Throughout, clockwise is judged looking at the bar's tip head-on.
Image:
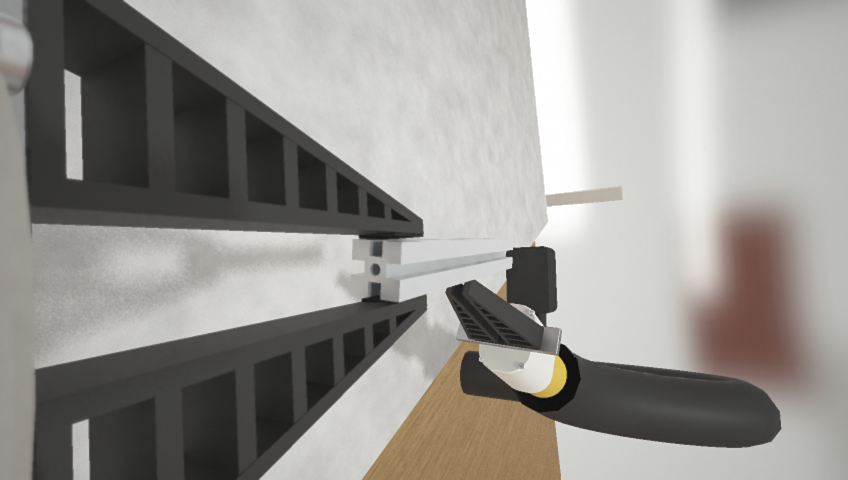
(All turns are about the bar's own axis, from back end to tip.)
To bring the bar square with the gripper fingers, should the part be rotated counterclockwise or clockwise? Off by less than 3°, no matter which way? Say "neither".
clockwise
